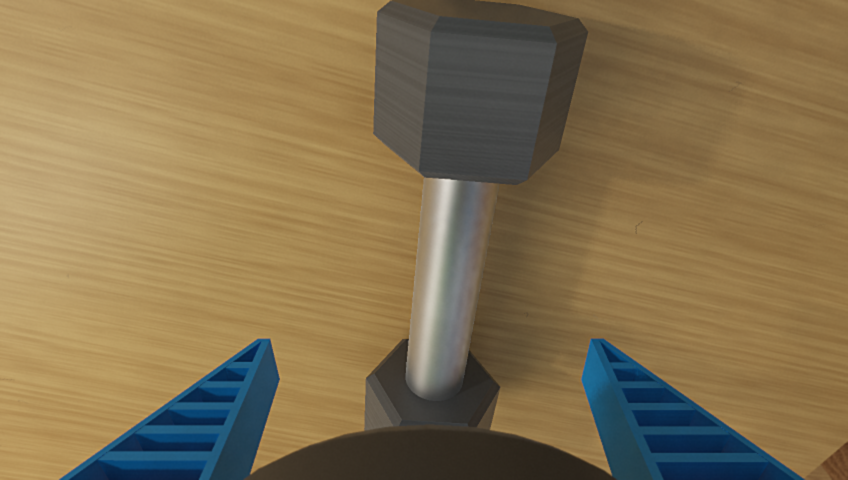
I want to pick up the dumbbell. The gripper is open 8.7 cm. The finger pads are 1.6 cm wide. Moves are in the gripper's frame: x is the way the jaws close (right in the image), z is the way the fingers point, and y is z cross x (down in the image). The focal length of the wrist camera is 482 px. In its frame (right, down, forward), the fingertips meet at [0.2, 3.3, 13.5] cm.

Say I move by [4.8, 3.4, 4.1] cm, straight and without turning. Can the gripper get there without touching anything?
No.
